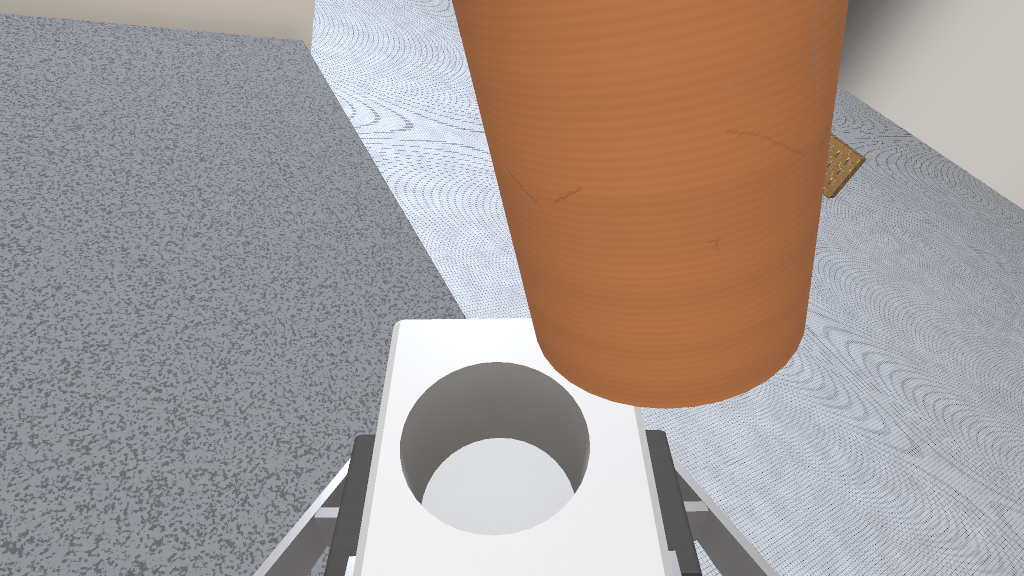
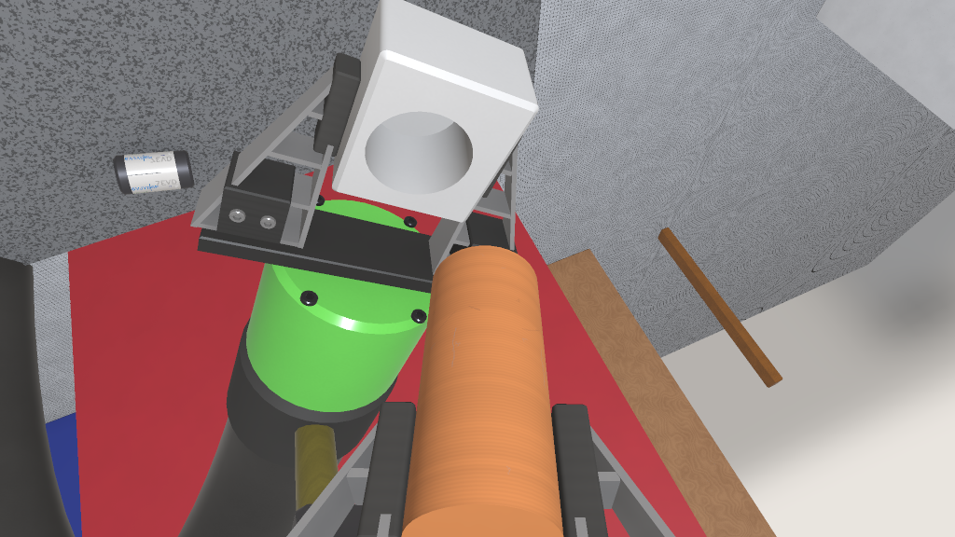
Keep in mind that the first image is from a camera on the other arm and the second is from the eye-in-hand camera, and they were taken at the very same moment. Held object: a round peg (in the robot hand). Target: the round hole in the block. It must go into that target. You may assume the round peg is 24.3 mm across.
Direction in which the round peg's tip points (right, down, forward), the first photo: [0.21, 0.77, 0.60]
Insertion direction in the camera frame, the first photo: [0.01, 0.69, 0.73]
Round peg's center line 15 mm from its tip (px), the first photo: [651, 162]
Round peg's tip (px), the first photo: [661, 306]
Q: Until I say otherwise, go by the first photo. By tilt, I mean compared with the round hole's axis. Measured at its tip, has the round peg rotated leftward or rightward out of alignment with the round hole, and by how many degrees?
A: Rightward, 13°
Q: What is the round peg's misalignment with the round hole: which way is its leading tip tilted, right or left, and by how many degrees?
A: Right, 13 degrees
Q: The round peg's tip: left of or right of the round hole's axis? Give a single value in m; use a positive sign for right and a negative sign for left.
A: +0.0171
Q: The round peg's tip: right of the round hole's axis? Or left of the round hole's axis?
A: Right
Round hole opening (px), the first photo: [495, 438]
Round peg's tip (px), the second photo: [484, 287]
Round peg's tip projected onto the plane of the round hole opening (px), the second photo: [471, 186]
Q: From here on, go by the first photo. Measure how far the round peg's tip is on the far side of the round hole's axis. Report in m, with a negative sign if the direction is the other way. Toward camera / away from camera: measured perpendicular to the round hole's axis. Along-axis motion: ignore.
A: -0.0021
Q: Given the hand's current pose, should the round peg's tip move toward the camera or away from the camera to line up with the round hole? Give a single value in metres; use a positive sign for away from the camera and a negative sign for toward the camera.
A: +0.0021
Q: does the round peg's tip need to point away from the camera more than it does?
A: yes
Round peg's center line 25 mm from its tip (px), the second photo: [484, 373]
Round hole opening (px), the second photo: [419, 156]
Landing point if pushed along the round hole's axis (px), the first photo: [617, 468]
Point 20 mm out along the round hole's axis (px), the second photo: [422, 215]
